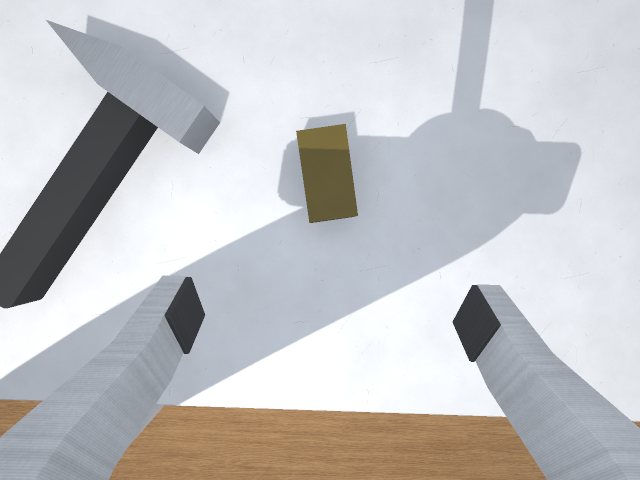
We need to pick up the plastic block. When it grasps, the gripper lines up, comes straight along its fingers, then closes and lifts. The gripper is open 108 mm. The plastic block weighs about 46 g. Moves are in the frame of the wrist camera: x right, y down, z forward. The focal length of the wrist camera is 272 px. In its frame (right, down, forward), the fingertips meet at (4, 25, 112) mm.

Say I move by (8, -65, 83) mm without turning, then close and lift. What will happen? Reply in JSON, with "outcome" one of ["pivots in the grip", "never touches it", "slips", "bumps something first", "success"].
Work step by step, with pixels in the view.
Open fingertips: (262, 182) and (412, 186)
Their height above the table: 15 mm
Way in: clear.
The fingers overlap it by 19 mm from their tips.
Width at the pads: 38 mm
Once gripped, the pads press on it head-on.
Weight: about 46 g
Center of mass: (326, 176)
The pads can hold that.
Answer: {"outcome": "success"}
